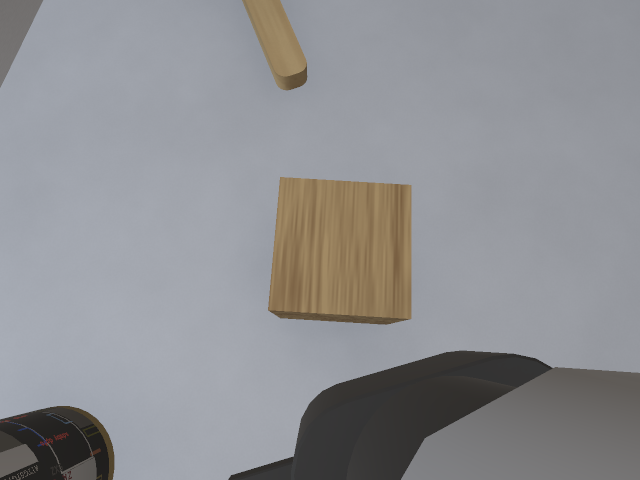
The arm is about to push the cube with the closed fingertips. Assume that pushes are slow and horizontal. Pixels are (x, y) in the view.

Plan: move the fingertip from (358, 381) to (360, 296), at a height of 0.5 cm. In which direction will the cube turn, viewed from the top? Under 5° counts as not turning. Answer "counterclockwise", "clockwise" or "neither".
counterclockwise
